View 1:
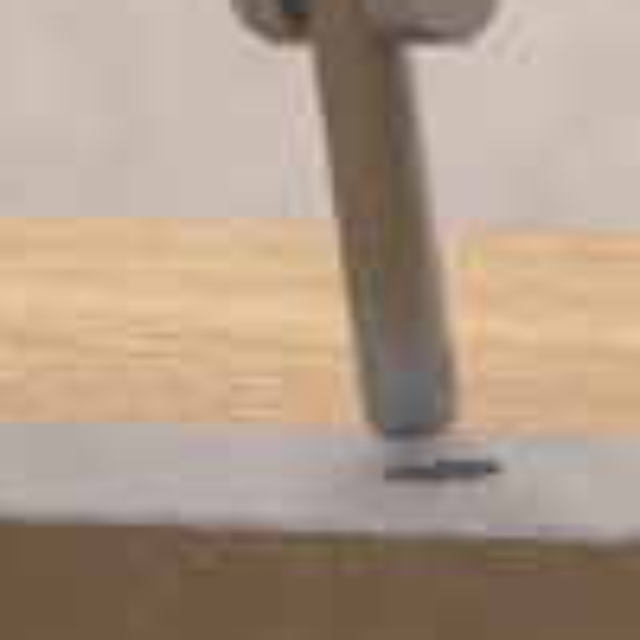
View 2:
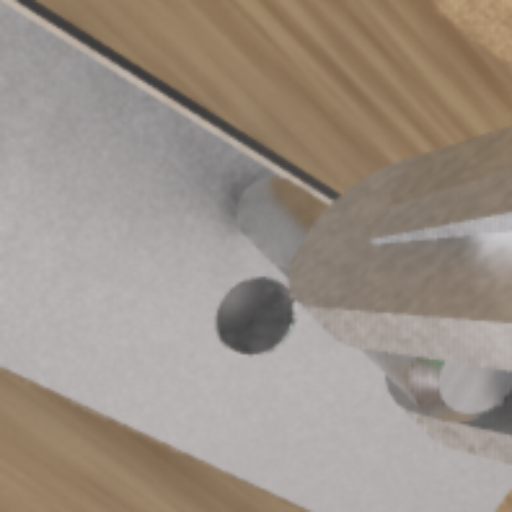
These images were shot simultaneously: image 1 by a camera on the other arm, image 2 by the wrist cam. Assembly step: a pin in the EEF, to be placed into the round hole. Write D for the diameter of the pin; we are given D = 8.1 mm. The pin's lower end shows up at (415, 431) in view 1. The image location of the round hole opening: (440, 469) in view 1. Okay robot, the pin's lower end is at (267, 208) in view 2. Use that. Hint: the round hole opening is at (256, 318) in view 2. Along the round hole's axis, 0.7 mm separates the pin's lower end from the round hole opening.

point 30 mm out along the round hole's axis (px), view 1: (422, 75)
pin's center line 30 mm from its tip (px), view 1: (363, 60)
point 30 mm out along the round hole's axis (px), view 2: (382, 421)
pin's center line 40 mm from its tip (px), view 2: (427, 336)
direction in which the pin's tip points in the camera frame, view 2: [-0.11, -0.36, 0.93]
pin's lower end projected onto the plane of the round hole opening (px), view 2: (265, 207)
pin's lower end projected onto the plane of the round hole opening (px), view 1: (416, 440)

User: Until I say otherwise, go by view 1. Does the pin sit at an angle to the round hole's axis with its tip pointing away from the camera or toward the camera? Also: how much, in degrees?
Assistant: away, 3.0 deg

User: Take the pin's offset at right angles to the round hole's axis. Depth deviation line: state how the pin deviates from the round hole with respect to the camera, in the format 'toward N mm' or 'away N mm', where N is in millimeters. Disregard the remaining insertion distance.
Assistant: away 13.5 mm

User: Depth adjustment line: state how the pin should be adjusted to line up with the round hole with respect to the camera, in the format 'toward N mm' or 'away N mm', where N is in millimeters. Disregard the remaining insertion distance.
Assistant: toward 13.5 mm

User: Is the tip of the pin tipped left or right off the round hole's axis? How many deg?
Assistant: right, 5.1 deg

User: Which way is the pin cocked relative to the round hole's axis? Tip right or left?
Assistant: right
